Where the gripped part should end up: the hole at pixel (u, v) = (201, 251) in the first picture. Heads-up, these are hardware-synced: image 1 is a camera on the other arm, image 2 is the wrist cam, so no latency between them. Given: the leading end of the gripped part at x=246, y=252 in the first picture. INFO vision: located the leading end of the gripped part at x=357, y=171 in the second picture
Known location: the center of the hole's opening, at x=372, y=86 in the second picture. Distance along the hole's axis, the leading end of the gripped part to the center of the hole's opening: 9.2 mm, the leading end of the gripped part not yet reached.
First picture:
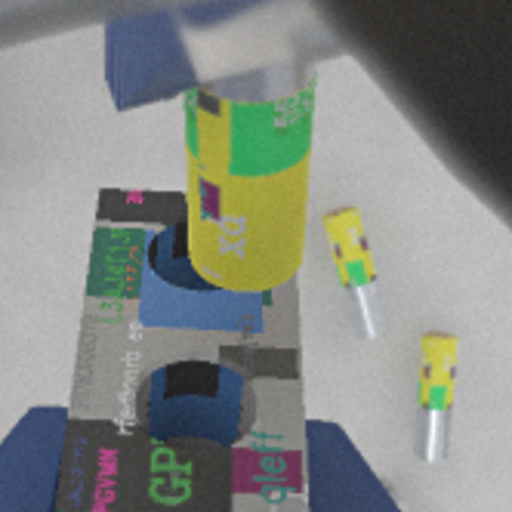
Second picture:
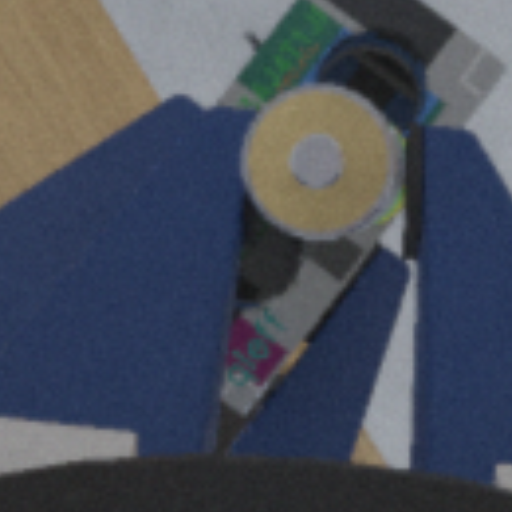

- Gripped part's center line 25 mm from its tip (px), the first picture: x=249, y=91
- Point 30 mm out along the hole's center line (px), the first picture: x=215, y=62
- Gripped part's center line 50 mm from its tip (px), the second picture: x=318, y=161
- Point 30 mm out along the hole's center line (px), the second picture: x=382, y=59
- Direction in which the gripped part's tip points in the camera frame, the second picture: [0.10, 0.03, 0.99]
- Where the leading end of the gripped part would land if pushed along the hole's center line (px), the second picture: x=355, y=174
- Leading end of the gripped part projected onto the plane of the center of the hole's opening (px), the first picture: x=240, y=306

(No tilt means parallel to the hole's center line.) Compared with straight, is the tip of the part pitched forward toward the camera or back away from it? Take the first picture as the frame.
The tip is pitched back away from the camera.

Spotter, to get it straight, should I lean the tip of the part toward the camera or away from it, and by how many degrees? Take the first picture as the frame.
Toward the camera, 5°

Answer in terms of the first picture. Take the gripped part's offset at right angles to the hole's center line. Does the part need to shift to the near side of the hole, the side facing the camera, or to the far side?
far

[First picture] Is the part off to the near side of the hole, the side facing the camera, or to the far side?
near

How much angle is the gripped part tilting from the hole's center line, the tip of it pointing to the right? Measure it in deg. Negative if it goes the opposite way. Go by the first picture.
4

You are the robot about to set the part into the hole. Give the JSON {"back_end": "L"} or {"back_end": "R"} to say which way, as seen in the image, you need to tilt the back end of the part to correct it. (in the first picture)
{"back_end": "R"}

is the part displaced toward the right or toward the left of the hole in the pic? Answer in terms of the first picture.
toward the right

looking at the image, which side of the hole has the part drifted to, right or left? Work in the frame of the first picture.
right
